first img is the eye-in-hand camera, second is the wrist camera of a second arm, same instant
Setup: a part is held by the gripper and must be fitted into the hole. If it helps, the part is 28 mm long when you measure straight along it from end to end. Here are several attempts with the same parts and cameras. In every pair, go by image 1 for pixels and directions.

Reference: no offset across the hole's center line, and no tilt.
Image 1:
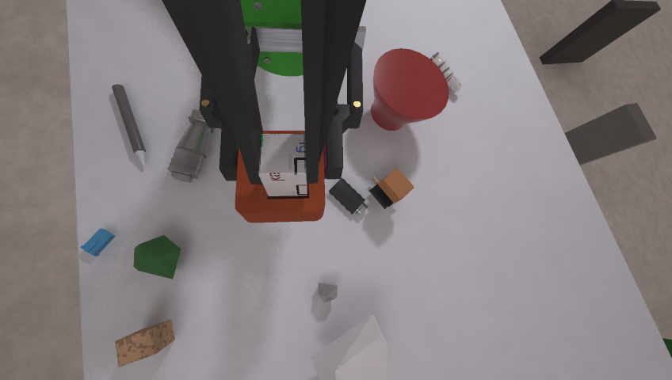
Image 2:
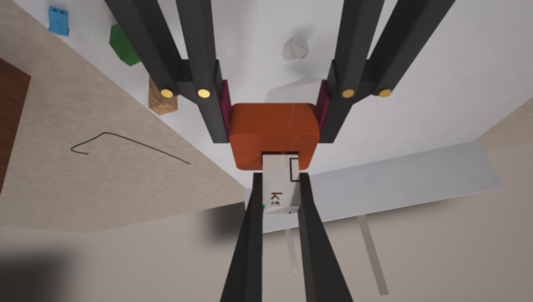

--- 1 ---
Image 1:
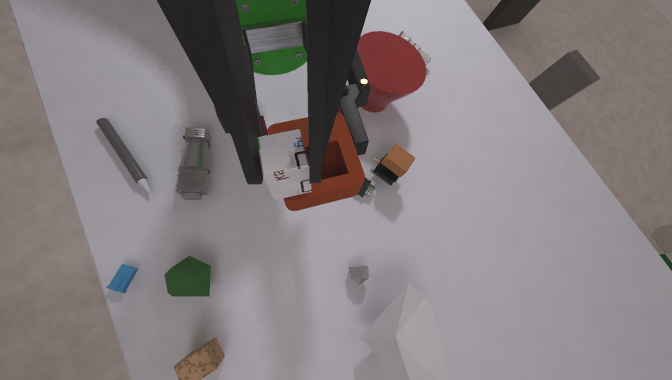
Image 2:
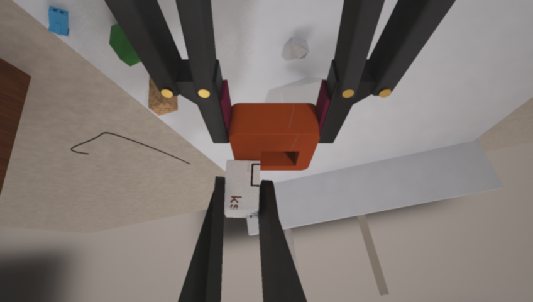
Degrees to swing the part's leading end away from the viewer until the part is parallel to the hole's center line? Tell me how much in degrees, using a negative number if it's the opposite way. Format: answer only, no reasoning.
2
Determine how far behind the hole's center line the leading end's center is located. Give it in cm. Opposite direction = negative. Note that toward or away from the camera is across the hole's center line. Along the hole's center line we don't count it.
-1.12
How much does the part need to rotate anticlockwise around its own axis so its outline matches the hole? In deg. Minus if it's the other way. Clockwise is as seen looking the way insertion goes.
1
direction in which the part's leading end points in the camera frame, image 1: [-0.04, 0.37, 0.93]
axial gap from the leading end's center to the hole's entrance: 0.17 cm

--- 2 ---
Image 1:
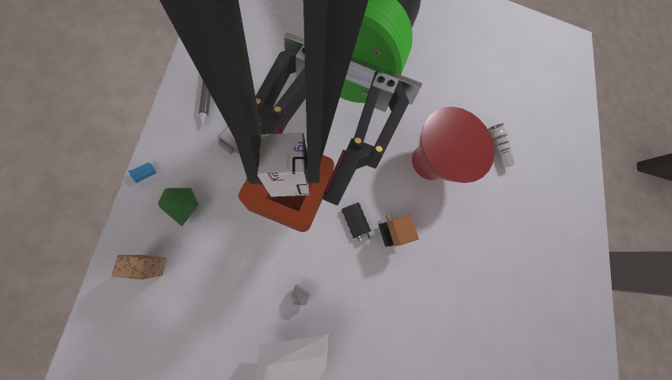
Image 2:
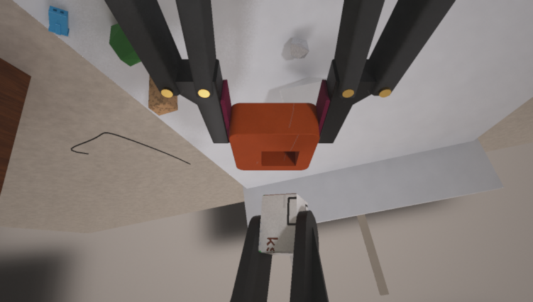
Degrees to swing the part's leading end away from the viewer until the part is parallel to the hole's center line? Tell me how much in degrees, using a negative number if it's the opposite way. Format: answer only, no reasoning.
1
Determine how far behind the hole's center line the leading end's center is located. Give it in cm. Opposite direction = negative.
-0.28
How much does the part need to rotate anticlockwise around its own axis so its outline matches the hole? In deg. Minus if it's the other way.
-25
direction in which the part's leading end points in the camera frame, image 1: [-0.01, 0.32, 0.95]
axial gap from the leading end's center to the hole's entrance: 2.23 cm
